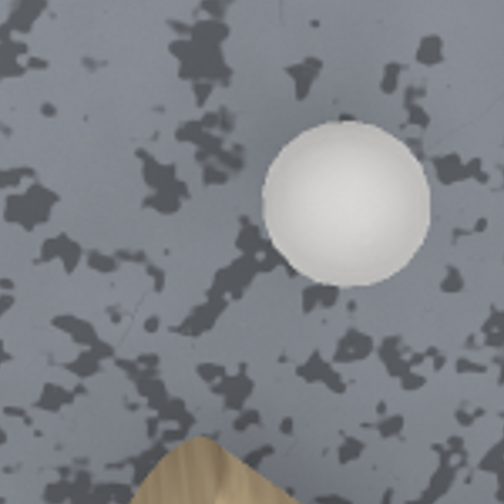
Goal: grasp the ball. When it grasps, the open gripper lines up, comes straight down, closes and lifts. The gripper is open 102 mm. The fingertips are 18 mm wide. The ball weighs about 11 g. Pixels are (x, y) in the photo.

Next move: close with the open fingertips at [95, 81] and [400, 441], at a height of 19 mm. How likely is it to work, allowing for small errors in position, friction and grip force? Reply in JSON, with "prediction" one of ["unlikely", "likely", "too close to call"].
{"prediction": "unlikely"}
